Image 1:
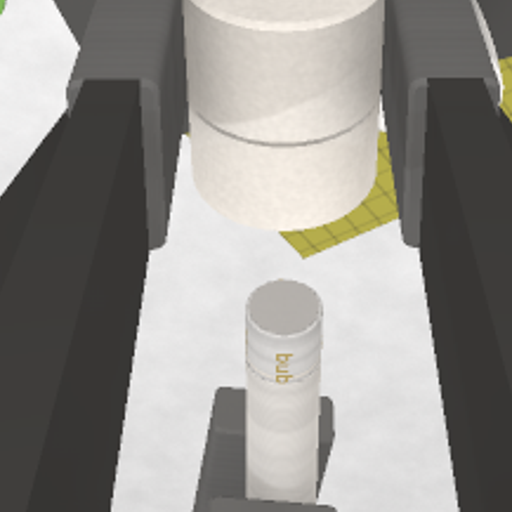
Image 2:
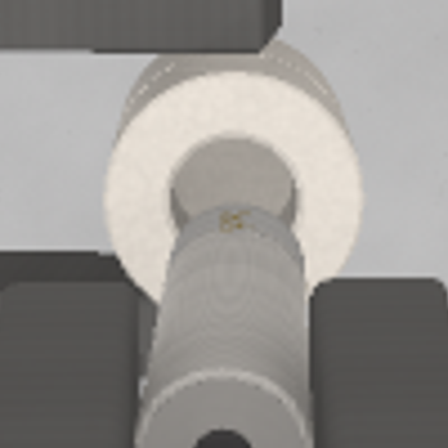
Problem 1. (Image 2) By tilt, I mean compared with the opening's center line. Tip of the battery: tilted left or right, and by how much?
Right by 2°
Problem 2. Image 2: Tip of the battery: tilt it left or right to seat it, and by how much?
Left by 2°
